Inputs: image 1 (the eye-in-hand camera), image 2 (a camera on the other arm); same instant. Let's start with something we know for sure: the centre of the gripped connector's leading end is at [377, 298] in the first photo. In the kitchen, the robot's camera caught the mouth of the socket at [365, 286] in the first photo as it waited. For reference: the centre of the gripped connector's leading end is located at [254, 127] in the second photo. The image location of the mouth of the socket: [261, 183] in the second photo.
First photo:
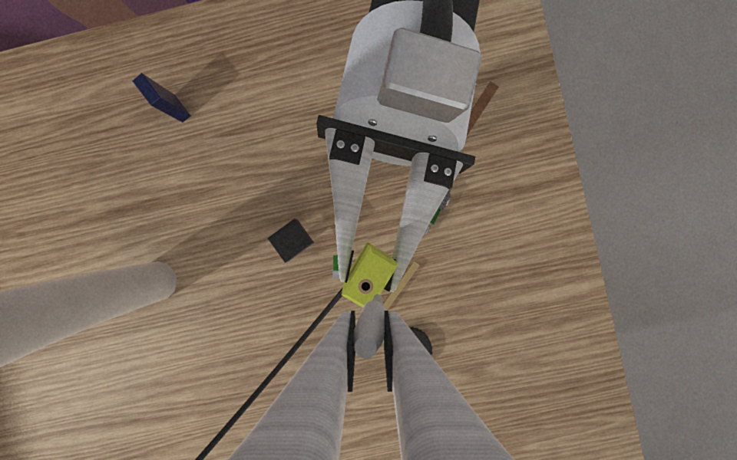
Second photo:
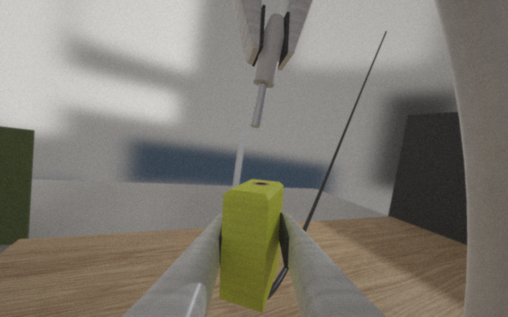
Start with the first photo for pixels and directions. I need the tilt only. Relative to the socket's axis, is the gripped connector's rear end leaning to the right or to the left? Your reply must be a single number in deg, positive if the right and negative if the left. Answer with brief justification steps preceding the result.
Tip at [377, 298]
30 mm back along its center line: [370, 325]
If it were straight, that would be at [386, 325]
The difference has a component of 15.3 px to the left
At about 3.27 px/mm, that's 15.3 / 3.27 = 4.7 mm
Its rear end leans asin(4.7 / 30) = 9° that way, so its tip points to the right
So: -9
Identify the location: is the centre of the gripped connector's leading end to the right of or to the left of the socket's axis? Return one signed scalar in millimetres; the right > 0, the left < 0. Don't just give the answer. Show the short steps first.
Tip at [377, 298], socket at [365, 286]
Gap along the axis ≈ 23.4 mm
Pushed straight in, it lands at [373, 285]
Its miss has a component of 8.0 px to the right
Scale that way ≈ 2.02 px/mm
Offset = 8.0 / 2.02 = 4.0 mm
So: 4.0
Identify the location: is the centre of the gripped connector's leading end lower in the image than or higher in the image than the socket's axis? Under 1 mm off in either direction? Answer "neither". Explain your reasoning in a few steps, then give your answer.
Tip at [377, 298], socket at [365, 286]
Gap along the axis ≈ 23.4 mm
Pushed straight in, it lands at [373, 285]
Its miss has a component of 0.8 px toward the top of the picture
Scale that way ≈ 2.01 px/mm
Offset = 0.8 / 2.01 = 0.4 mm
So: neither
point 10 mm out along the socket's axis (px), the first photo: [366, 291]
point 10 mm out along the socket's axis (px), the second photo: [262, 160]
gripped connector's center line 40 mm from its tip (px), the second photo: [274, 30]
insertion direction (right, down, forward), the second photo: [-0.05, 1.00, 0.07]
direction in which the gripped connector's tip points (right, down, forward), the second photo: [-0.20, 0.98, 0.02]
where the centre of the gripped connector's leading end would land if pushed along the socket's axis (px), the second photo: [252, 183]
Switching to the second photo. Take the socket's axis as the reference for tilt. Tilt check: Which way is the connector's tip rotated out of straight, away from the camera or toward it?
The tip is rotated 3° toward the camera.
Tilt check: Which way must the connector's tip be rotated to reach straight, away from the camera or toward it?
The tip must be rotated 3° away from the camera.
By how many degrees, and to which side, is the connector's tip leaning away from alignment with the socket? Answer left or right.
9 degrees, left
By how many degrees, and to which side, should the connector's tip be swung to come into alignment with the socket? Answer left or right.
9 degrees, right
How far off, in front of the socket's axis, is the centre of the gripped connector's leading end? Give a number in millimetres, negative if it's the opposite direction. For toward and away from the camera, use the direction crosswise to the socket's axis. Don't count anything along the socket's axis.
1.3
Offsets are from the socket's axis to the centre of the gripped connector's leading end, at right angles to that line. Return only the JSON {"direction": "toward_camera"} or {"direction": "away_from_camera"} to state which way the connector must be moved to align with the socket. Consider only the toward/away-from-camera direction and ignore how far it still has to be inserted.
{"direction": "away_from_camera"}
